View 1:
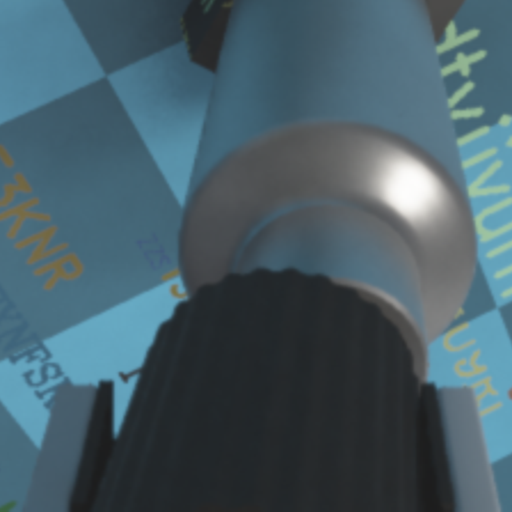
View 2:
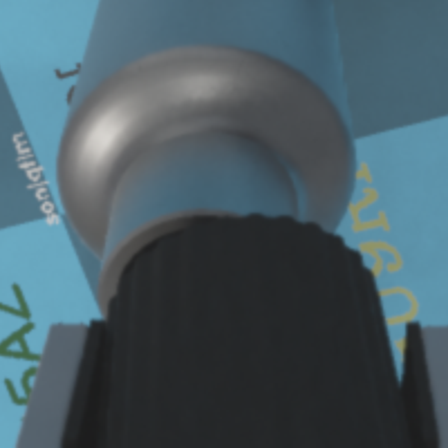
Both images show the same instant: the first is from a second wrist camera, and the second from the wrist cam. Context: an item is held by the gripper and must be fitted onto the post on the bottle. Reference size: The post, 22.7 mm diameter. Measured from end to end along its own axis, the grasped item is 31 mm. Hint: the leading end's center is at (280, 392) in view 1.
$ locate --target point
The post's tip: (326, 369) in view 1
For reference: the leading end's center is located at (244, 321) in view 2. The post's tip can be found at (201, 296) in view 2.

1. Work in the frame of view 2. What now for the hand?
Swing the item's rear end 3 deg left and 3 deg towards the camera, pivoting on its leading end. Move the item 4.8 mm left. Then guide it straight on.
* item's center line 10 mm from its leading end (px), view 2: (250, 402)
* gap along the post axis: 3.7 mm
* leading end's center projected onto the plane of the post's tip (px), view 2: (245, 295)
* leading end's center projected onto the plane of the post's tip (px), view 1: (282, 367)
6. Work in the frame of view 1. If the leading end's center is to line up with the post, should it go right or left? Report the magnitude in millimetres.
4.8 mm right
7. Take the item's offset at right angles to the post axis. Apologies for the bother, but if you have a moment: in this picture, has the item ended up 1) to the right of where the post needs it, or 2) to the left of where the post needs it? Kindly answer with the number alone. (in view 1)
2
